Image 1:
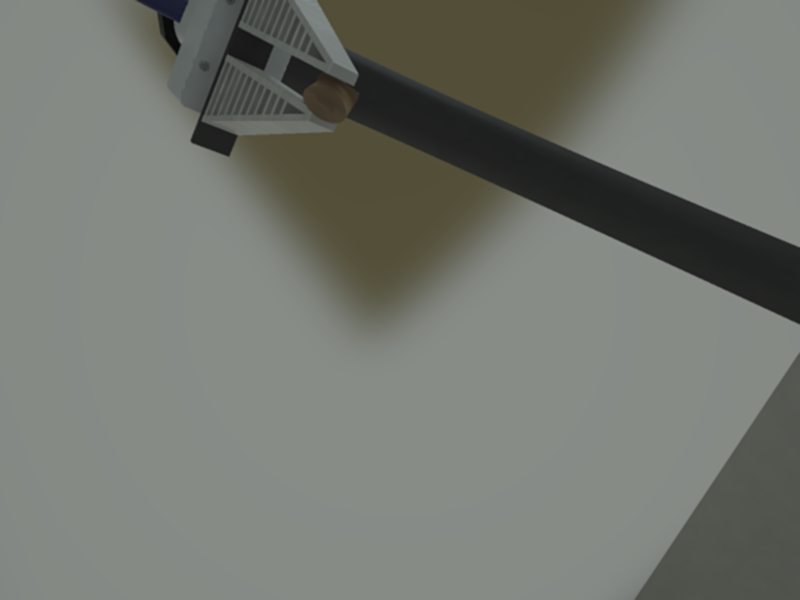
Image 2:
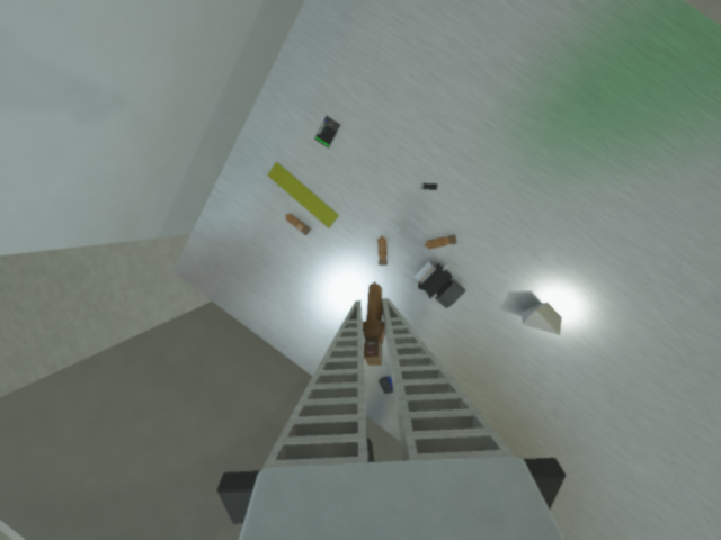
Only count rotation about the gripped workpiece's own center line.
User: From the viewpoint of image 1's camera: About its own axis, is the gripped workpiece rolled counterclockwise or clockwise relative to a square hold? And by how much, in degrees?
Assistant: clockwise, 10°

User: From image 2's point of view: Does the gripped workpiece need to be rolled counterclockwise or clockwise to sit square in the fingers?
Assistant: clockwise

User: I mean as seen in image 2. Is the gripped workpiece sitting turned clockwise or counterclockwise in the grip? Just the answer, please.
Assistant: counterclockwise
